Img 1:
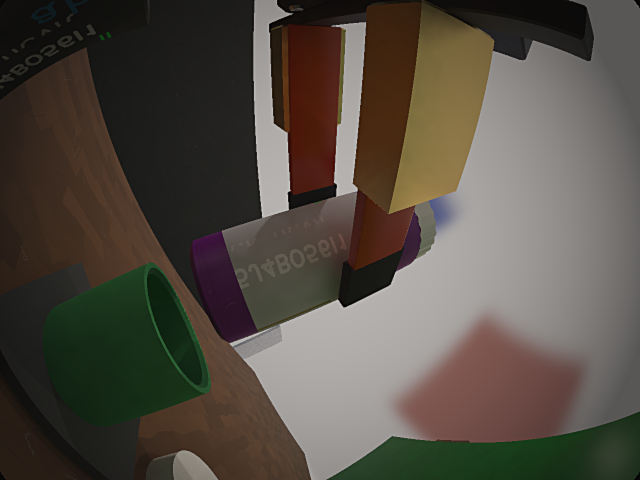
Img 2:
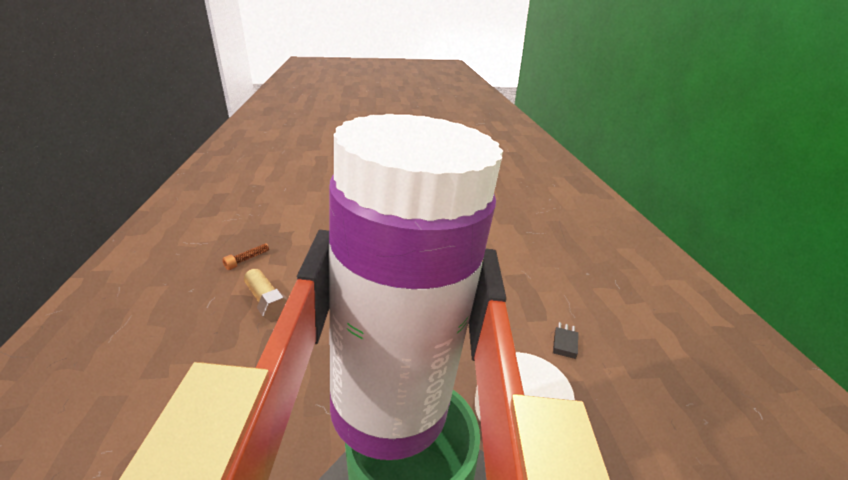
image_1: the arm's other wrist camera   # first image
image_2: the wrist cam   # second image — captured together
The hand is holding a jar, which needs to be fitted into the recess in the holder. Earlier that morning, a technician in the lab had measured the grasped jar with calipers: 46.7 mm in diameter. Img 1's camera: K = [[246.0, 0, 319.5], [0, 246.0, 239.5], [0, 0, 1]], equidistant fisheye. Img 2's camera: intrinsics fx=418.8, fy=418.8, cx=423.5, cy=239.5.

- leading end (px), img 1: (207, 293)
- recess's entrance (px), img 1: (178, 327)
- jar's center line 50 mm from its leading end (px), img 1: (310, 256)
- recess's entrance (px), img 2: (412, 430)
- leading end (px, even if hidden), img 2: (389, 406)
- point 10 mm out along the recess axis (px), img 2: (413, 416)
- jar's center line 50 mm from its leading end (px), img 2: (399, 313)
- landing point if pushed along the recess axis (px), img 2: (389, 432)
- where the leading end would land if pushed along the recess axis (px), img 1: (173, 307)
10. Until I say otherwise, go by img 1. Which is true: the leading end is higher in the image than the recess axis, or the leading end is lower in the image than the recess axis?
higher
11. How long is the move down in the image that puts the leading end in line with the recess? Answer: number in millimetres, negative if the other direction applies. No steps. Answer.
8.5
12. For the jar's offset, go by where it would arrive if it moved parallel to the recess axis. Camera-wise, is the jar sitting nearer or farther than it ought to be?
farther
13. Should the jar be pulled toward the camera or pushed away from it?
pulled
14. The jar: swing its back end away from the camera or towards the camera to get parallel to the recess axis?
away
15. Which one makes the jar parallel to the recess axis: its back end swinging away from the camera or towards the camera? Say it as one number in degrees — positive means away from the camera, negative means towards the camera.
3
